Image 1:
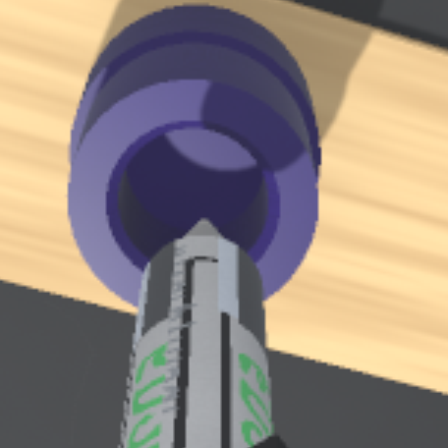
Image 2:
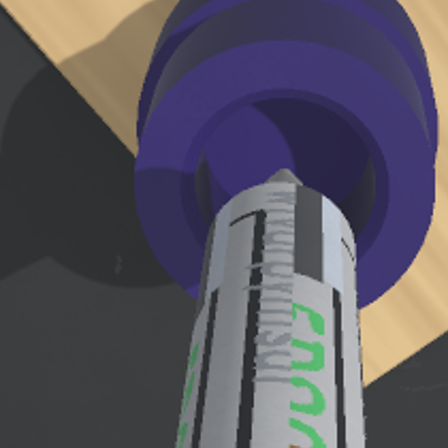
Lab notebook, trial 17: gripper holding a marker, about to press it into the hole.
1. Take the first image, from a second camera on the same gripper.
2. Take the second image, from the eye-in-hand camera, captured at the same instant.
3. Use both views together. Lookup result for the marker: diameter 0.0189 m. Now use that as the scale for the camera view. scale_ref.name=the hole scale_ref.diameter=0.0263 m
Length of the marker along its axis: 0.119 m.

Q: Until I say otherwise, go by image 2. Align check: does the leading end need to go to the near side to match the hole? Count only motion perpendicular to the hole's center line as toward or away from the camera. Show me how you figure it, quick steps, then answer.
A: Image 2: leading end at (284,174), hole at (285,192)
Image 1: leading end at (204,224), hole at (193,207)
Let g be the gap along the axis, d the offset away from image 2's camera, and s the offset to the right in image 2
s ≈ -0.3 mm
In image 2 it looks -2.4 mm out along the axis: 0.36 g + 0.93 d = -2.4
In image 1 it looks 2.7 mm out along the axis: 0.36 g - 0.76 d + 0.55 s = 2.7
Solving: g = 1.4 mm, d = -3.1 mm
So: No

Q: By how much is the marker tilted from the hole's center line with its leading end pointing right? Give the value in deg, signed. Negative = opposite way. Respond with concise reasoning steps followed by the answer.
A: Leading end at (284,174)
50 mm back along its center line: (277,333)
If it were straight, that would be at (275,333)
The difference has a component of 1.4 px right
At about 8.81 px/mm, that's 1.4 / 8.81 = 0.2 mm
Its rear end leans asin(0.2 / 50) = 0° that way
So: 0
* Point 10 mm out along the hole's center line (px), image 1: (192,229)
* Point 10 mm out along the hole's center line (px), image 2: (283,219)
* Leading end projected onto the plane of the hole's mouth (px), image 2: (284,171)
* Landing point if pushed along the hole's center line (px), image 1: (204,221)
